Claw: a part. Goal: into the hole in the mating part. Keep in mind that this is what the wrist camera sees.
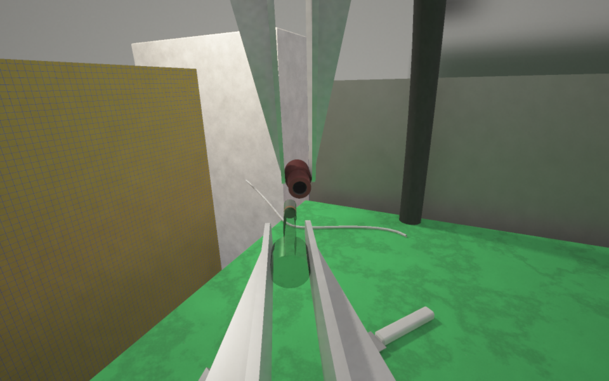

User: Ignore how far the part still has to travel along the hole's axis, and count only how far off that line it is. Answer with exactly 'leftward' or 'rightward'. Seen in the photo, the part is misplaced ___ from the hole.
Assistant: leftward

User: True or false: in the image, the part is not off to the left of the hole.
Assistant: False

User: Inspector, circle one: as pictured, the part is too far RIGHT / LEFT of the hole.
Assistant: Left

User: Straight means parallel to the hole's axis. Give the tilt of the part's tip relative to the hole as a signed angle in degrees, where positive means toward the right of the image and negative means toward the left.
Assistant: +2°

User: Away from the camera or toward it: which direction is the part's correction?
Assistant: Toward the camera.
